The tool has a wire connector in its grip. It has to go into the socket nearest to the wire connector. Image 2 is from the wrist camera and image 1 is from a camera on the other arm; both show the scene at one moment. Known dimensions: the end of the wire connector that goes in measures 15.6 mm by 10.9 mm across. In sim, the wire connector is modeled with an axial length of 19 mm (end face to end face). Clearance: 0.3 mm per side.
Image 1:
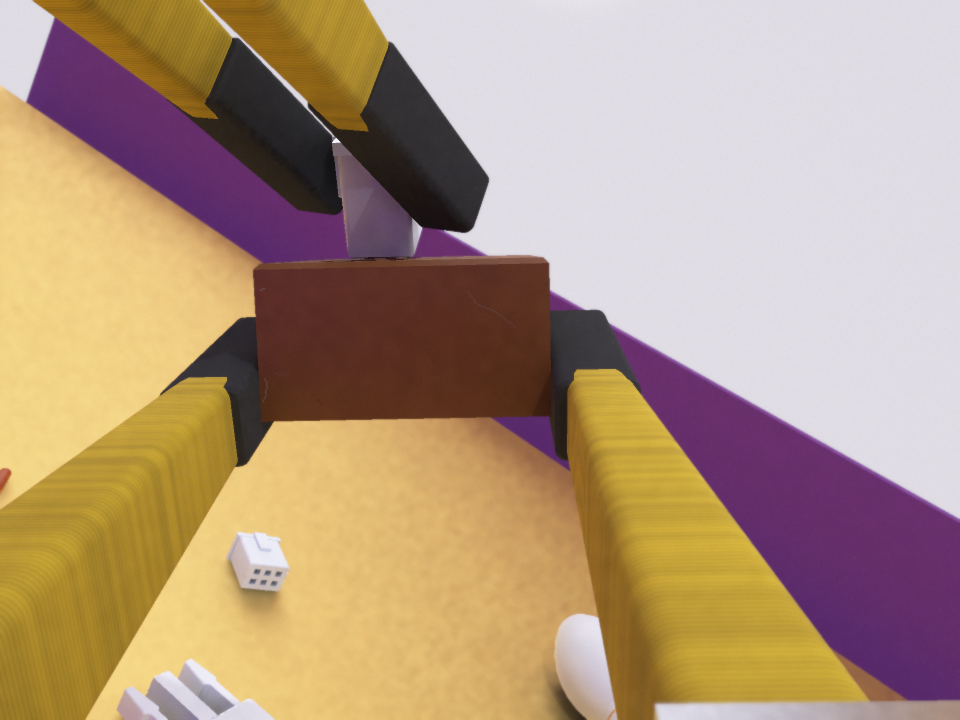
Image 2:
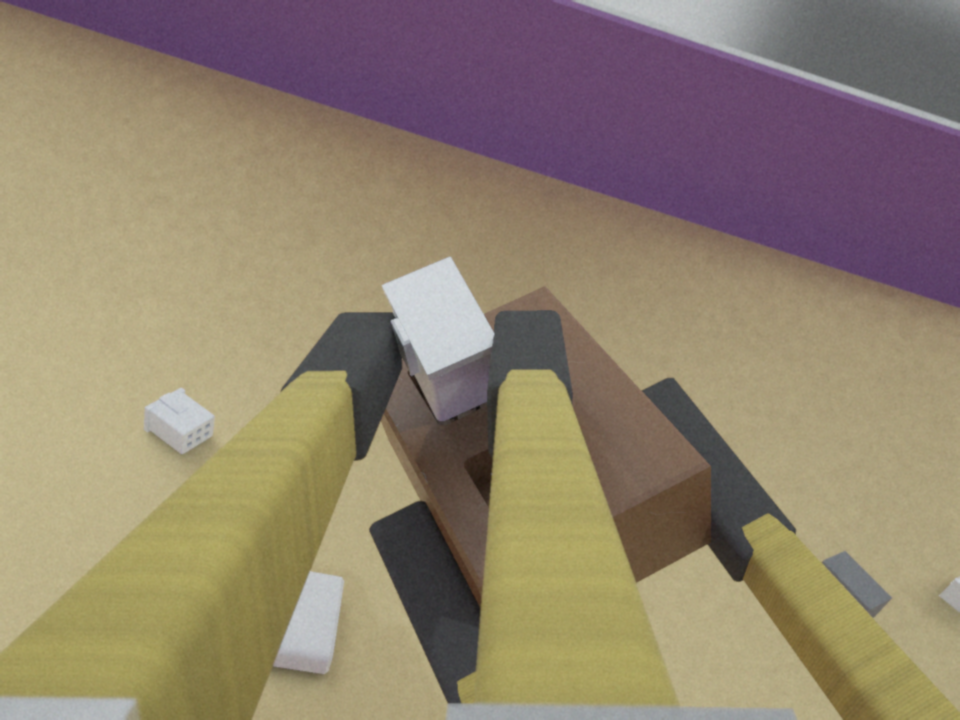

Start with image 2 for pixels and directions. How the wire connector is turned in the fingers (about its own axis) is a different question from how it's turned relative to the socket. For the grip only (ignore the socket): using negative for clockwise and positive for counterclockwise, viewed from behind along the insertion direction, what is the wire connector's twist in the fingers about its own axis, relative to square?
27°
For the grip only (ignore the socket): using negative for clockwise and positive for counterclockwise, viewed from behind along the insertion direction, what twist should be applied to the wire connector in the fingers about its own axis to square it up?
-27°
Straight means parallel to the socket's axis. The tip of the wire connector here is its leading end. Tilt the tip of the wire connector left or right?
Right
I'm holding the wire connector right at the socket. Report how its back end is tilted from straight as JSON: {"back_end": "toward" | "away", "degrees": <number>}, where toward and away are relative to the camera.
{"back_end": "toward", "degrees": 19}
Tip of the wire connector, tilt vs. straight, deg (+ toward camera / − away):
-19°
